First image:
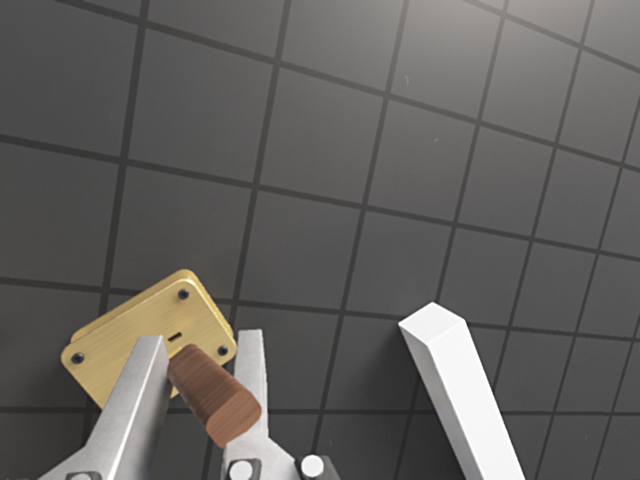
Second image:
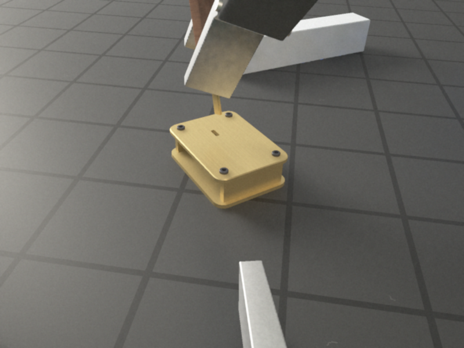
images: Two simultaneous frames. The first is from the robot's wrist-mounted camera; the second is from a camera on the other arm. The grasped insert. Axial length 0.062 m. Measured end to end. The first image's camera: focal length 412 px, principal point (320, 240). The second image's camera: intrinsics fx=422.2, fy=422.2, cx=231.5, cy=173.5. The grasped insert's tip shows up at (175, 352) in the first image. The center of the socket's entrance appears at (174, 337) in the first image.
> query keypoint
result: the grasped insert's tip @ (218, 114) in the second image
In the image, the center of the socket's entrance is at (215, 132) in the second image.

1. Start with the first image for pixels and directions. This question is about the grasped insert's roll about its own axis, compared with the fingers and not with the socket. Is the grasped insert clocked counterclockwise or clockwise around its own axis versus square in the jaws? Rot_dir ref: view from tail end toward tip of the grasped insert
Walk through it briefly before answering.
Across its tip, its midline runs from (168, 358) to (181, 347)
Square in the fingers, that would run from (167, 354) to (182, 351)
So it's rolled about 31° counterclockwise
Answer: counterclockwise
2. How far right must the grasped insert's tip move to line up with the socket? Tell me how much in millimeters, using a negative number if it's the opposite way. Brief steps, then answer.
Tip at (175, 352), socket at (174, 337)
Gap along the axis ≈ 10.4 mm
Pushed straight in, it lands at (175, 341)
Its miss has a component of 1.3 px right
Scale that way ≈ 2.75 px/mm
Offset = 1.3 / 2.75 = 0.5 mm
Answer: -0.5
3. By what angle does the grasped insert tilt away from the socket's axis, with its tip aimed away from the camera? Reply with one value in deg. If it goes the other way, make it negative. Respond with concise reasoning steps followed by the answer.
Tip at (175, 352)
50 mm back along its center line: (219, 401)
If it were straight, that would be at (170, 438)
The difference has a component of 29.0 px toward the camera
At about 3.64 px/mm, that's 29.0 / 3.64 = 8.0 mm
Its tail end leans asin(8.0 / 50) = 9° that way, so its tip points away from the camera
Answer: 9
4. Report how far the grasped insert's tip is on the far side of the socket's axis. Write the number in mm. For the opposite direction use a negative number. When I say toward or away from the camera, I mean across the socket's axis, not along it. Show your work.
The first image: tip at (175, 352), socket at (174, 337)
The second image: tip at (218, 114), socket at (215, 132)
Let g be the gap along the axis, d the offset away from the first image's camera, and s the offset to the right in the first image
s ≈ 0.5 mm
In the first image it looks 5.3 mm out along the axis: 0.38 g + 0.92 d = 5.3
In the second image it looks 9.1 mm out along the axis: 0.86 g - 0.04 d + 0.51 s = 9.1
Solving: g = 10.4 mm, d = 1.5 mm
Answer: 1.5
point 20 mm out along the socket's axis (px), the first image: (173, 360)
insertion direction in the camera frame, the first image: [-0.31, -0.17, 0.94]
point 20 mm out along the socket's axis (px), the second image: (215, 96)
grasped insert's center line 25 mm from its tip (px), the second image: (211, 61)
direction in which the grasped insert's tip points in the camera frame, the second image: [0.12, 0.92, 0.38]
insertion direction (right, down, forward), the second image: [-0.03, 0.80, 0.59]
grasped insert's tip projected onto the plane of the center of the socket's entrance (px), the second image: (218, 132)
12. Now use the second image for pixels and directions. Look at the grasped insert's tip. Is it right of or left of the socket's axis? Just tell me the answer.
right
